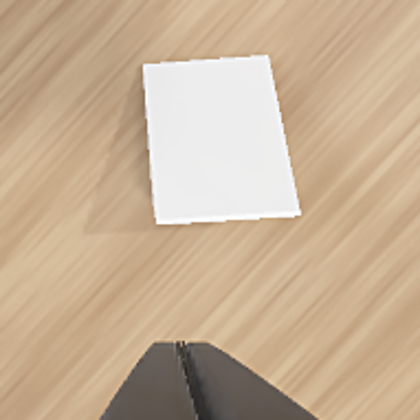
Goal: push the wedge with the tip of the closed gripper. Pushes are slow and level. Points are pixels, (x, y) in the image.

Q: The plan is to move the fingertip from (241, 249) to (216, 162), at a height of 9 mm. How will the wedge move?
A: It slides along with almost no turn.
